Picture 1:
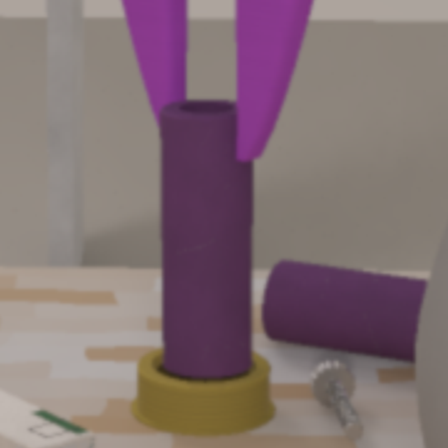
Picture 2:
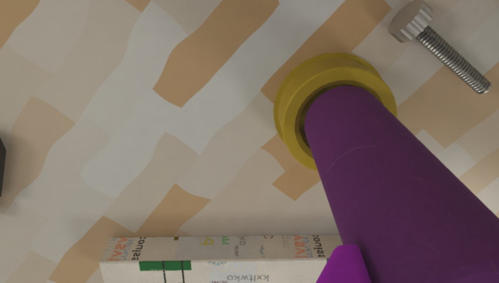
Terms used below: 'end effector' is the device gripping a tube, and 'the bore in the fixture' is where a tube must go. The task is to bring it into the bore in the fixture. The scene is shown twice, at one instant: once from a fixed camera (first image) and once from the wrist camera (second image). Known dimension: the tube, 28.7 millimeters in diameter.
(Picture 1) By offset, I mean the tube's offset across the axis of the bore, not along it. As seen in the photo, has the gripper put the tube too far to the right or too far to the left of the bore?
It has put it too far to the right.
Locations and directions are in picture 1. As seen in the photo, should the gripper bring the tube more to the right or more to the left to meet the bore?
It should bring it more to the left.
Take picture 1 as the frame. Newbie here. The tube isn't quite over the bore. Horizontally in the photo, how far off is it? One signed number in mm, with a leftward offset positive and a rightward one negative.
-1.2 mm
